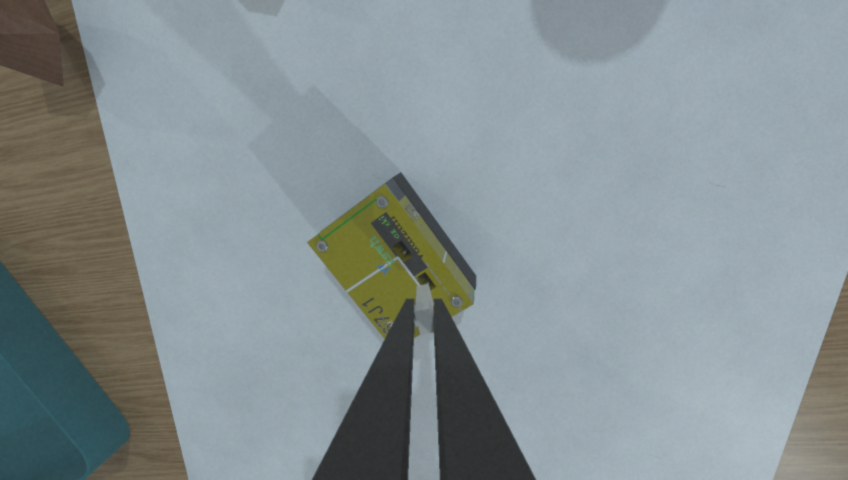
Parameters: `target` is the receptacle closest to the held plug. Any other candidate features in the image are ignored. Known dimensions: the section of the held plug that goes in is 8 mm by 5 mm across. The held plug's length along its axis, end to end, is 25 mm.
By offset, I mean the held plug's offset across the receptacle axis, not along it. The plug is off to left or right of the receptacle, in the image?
Right

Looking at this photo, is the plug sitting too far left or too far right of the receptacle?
It's sitting too far right.

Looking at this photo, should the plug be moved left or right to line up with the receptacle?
It should be moved left.

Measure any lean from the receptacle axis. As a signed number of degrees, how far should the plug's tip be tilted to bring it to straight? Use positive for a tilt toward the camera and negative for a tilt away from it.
+4°

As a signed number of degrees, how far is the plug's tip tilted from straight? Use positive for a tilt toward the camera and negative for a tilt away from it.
-4°

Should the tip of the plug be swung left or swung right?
It should be swung right.

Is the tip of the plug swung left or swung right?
It's swung left.

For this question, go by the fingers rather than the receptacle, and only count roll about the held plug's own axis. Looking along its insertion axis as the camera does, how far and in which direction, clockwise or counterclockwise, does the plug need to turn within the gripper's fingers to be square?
It needs to turn 14° clockwise in the fingers.

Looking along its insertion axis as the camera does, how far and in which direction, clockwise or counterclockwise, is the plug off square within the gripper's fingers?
It's 14° counterclockwise off square in the fingers.

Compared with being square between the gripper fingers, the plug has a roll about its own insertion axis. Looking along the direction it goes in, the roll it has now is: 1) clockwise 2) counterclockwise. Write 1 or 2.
2

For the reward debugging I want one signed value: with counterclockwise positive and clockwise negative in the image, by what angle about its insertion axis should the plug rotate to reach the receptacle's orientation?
23°

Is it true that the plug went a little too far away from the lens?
Yes

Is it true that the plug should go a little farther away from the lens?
No
